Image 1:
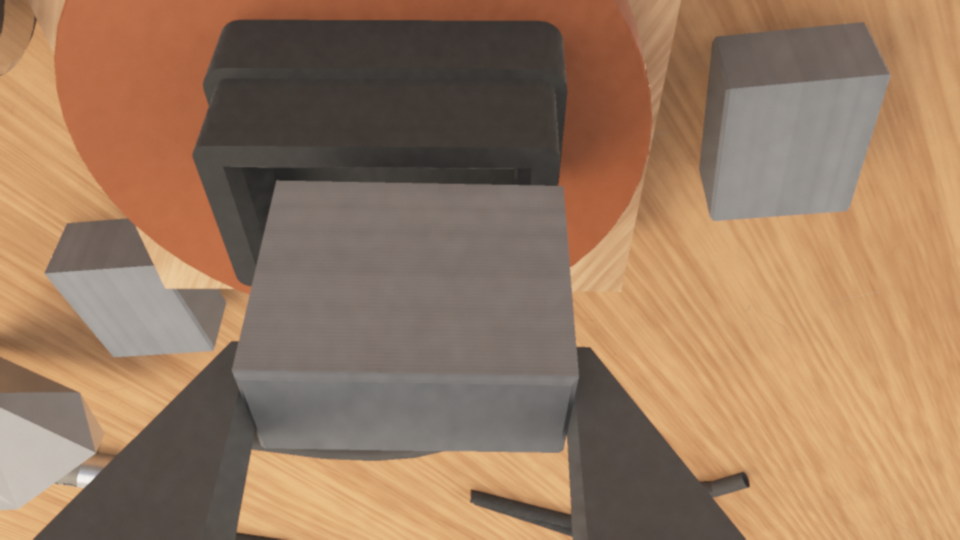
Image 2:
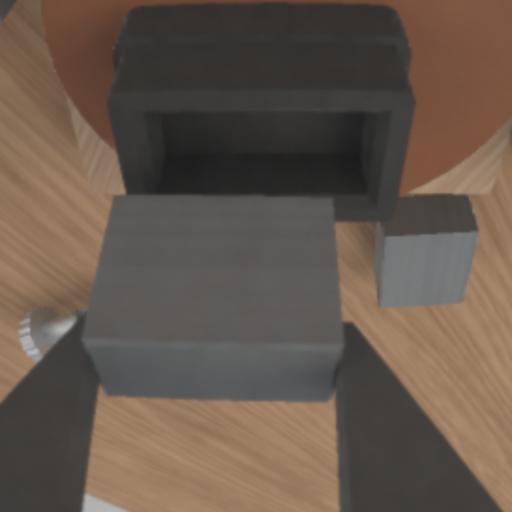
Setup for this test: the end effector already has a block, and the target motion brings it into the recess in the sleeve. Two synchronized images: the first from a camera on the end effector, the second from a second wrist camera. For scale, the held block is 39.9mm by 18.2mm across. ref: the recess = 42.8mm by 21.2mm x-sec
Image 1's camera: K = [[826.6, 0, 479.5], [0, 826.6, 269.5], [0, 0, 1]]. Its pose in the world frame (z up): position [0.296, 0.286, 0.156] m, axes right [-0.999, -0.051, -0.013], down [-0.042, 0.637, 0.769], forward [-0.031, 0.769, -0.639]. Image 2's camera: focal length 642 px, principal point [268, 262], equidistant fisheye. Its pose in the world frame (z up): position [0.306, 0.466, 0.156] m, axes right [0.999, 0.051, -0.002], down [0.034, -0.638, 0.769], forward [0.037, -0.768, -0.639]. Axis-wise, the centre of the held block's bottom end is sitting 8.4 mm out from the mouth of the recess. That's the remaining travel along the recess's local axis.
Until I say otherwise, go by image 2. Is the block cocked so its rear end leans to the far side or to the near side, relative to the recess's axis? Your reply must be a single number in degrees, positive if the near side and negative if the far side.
0
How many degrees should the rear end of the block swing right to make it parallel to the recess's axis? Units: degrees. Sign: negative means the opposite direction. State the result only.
0
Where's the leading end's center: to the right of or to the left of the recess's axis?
left
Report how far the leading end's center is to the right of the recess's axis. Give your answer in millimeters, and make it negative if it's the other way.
-6.6
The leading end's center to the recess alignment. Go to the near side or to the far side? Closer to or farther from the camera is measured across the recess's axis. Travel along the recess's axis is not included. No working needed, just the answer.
near side
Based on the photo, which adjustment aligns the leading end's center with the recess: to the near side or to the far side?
near side
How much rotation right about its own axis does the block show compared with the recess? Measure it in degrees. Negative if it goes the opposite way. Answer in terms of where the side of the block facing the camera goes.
+1
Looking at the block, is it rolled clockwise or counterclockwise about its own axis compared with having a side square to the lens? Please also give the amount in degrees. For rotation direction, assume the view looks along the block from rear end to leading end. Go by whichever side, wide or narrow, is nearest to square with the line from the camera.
5° counterclockwise
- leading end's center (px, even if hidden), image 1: [422, 223]
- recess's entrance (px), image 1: [384, 224]
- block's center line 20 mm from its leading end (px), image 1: [414, 334]
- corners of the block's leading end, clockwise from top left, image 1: [283, 180], [557, 186], [547, 262], [301, 258]
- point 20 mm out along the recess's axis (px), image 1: [372, 323]
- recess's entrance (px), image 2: [261, 161]
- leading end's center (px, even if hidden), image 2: [223, 226]
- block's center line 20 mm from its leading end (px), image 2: [217, 312]
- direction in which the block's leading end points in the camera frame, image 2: [0.01, -0.77, 0.64]
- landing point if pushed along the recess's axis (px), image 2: [225, 196]
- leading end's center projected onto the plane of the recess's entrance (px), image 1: [425, 184]
